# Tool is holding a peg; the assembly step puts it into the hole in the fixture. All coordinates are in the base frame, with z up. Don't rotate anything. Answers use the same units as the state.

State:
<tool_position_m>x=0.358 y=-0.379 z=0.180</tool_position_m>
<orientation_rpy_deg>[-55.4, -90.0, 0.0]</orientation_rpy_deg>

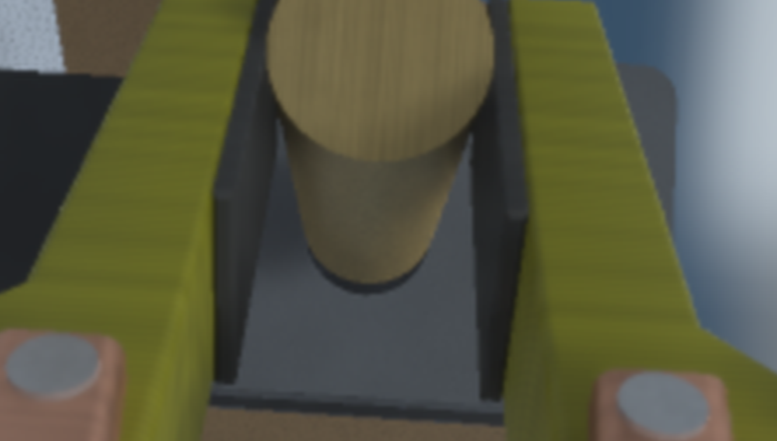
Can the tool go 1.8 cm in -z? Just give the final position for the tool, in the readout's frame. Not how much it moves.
x=0.358 y=-0.379 z=0.162

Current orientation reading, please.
[-55.4, -90.0, 0.0]
